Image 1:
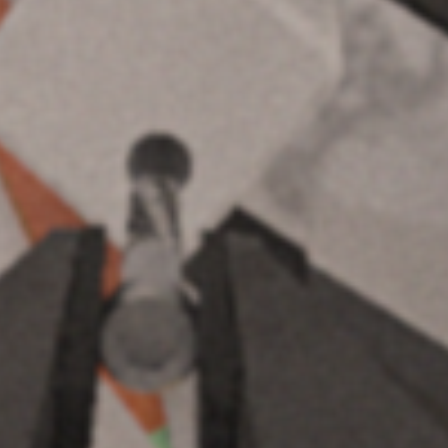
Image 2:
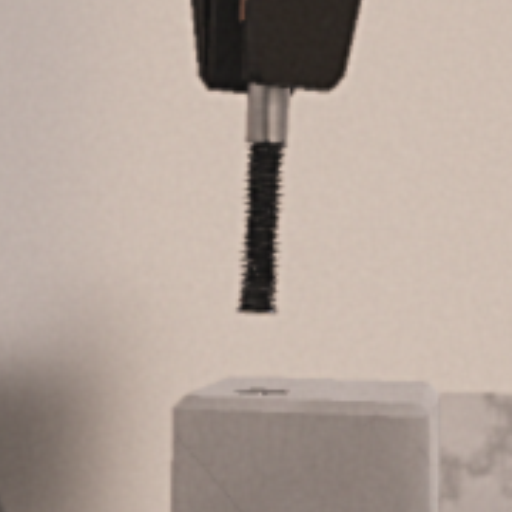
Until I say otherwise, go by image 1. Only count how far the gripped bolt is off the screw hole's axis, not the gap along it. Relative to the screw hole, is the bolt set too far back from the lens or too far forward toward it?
Too far back from the lens, 0.8 mm.
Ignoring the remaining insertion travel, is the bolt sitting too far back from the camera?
Yes.
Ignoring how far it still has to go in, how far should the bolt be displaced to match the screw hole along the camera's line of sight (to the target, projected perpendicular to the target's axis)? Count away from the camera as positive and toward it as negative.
-0.8 mm
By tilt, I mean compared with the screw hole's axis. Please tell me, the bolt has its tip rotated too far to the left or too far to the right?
Too far to the left.
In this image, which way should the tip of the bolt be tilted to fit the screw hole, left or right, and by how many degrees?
Right, 3 degrees
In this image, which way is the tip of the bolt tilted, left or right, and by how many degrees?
Left, 3 degrees
